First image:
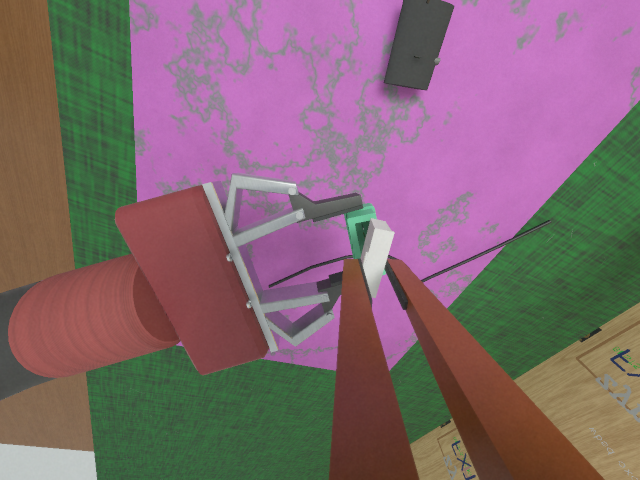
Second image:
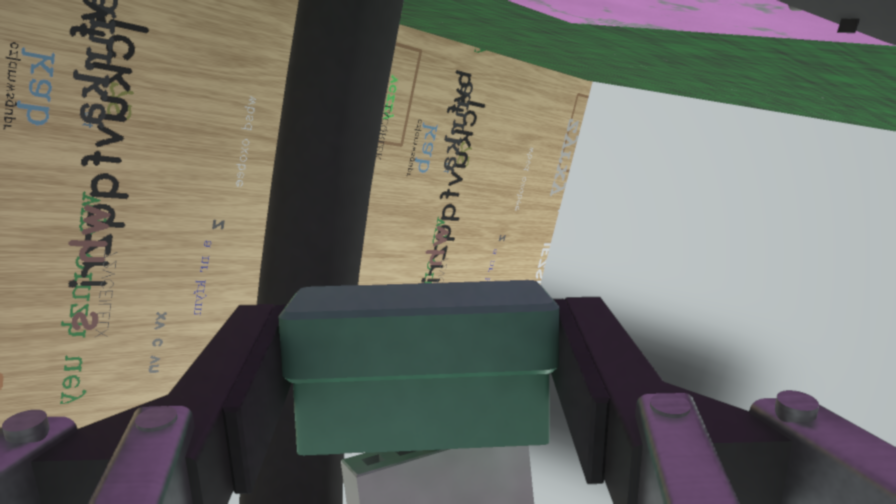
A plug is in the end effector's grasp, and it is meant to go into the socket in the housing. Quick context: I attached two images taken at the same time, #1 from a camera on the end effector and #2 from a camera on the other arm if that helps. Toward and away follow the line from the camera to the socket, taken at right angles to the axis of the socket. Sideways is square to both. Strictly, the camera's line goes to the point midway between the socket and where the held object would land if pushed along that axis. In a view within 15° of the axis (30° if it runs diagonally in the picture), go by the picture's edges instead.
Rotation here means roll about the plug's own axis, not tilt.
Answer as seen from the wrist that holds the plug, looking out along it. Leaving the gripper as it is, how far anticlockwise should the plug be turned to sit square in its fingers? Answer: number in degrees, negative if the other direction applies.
11.2
